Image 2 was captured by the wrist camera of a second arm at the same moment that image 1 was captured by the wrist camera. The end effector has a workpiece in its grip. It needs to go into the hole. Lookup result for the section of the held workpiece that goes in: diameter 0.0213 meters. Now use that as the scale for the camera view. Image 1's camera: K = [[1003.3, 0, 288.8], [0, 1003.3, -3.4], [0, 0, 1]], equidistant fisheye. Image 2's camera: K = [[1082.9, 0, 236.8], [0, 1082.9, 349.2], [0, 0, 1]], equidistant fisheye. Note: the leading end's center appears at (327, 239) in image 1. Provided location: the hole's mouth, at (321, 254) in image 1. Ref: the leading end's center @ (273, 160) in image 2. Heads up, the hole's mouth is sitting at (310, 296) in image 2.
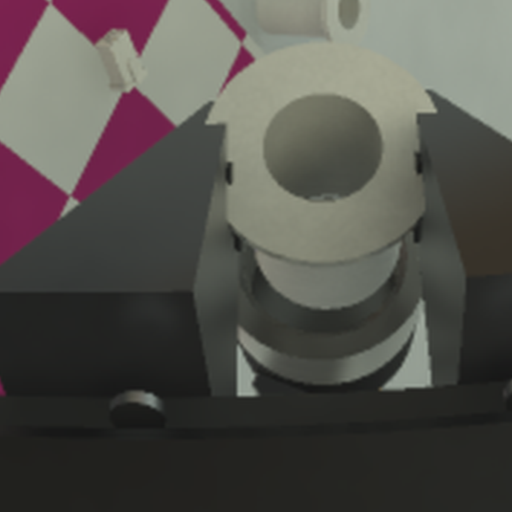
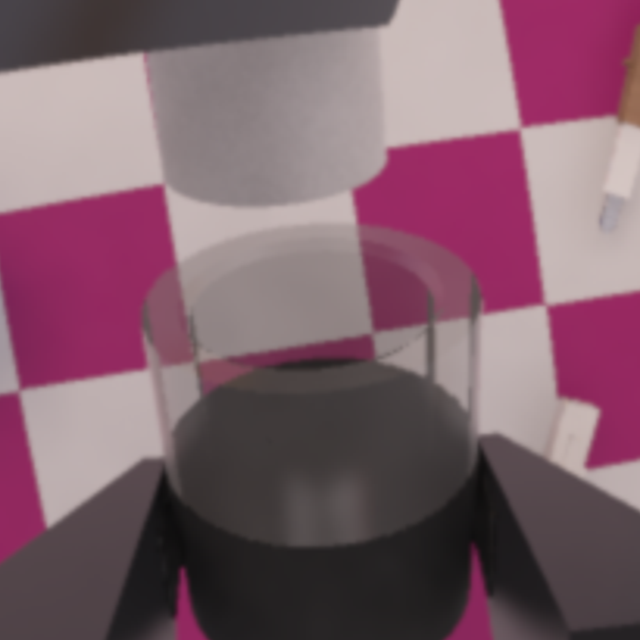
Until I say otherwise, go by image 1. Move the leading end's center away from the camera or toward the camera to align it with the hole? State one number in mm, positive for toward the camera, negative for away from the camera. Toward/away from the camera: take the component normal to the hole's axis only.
-3.4

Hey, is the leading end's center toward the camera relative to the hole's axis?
Yes

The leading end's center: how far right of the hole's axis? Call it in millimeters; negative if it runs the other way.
1.1

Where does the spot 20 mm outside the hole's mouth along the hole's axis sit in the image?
(318, 209)

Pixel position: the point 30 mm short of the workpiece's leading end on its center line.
(323, 152)

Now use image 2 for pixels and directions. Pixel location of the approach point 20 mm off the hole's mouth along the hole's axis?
(296, 114)

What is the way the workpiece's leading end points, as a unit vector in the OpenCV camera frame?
[0.10, 0.85, 0.52]

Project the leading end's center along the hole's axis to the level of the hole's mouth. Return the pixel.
(287, 310)

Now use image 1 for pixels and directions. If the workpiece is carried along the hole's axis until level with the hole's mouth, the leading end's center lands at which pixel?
(329, 274)
